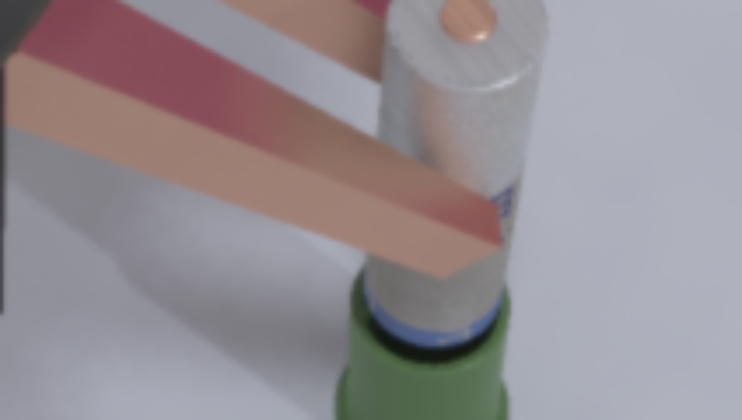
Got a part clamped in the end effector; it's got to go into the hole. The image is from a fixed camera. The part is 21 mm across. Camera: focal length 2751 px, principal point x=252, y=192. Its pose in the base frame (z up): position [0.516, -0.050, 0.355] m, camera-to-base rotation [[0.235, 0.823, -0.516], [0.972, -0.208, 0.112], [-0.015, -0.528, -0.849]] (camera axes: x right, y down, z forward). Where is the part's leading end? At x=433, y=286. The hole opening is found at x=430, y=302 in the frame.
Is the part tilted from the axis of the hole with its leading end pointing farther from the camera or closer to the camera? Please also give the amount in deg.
0 degrees
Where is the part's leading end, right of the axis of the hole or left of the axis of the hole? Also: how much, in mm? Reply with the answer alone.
right, 0.2 mm
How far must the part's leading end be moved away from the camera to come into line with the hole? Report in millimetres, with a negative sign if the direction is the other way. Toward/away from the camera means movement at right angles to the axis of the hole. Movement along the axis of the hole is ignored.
0.0
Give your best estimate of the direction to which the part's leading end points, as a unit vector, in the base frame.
[-0.02, -0.02, -1.00]
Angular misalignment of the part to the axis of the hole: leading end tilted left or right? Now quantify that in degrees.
left, 1 degree
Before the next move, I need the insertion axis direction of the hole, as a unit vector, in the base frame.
[0.00, 0.00, -1.00]
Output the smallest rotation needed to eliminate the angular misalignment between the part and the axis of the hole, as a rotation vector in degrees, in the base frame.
[1, -1, 0]
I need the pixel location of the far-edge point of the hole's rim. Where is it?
x=435, y=242
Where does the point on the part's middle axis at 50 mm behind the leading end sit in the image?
x=456, y=105
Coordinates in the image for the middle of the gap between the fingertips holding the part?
x=467, y=159
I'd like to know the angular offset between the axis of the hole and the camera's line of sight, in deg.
30 degrees
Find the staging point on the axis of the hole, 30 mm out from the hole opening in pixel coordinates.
x=438, y=199
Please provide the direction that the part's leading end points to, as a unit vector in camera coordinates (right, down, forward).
[-0.01, 0.52, 0.85]
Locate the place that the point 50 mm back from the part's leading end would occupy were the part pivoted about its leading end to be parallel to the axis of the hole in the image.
x=448, y=102
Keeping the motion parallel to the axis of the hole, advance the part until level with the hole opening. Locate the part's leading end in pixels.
x=431, y=303
